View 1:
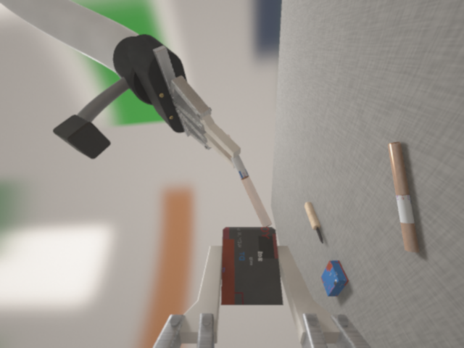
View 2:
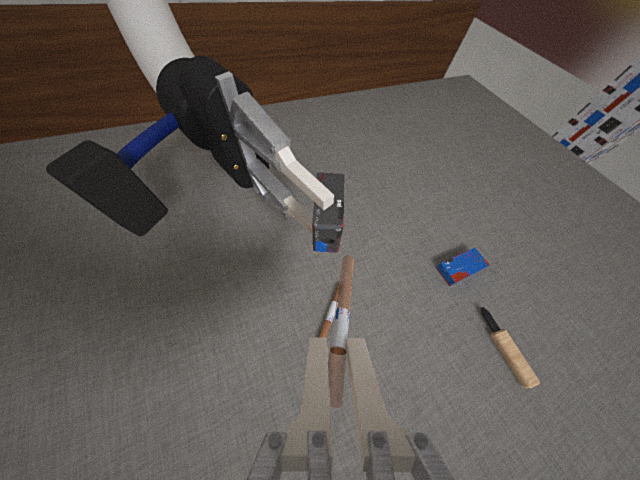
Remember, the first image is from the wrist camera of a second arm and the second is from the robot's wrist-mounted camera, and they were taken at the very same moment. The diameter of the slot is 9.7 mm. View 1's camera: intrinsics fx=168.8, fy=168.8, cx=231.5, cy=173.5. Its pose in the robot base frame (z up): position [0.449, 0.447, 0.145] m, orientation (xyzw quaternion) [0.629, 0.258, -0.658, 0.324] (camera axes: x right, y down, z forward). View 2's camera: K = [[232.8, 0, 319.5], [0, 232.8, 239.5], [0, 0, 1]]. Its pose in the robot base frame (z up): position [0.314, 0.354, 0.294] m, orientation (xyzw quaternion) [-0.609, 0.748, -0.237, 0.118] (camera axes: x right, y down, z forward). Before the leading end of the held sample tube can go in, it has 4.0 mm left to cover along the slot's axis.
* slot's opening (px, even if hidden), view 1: (248, 228)
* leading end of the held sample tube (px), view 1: (267, 226)
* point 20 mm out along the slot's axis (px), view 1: (247, 204)
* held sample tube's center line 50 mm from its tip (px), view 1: (245, 178)
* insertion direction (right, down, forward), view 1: [0.00, 0.91, -0.41]
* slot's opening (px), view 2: (327, 242)
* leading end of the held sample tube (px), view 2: (347, 259)
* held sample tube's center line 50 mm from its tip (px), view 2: (342, 311)
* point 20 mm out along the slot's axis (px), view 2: (326, 267)
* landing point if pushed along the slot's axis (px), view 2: (347, 254)
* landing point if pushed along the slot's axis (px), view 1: (268, 230)
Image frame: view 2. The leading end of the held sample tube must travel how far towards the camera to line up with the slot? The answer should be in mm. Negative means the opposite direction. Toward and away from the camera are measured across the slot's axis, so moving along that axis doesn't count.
21
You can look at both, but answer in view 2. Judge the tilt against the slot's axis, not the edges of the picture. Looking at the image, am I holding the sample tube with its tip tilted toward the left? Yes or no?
No
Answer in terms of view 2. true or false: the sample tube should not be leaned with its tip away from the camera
true
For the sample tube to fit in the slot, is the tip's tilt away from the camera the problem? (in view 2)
Yes
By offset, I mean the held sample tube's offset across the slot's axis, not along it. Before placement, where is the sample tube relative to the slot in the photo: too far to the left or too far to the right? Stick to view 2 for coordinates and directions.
It's too far to the right.
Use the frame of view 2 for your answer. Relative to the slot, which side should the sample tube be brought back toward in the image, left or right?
Left
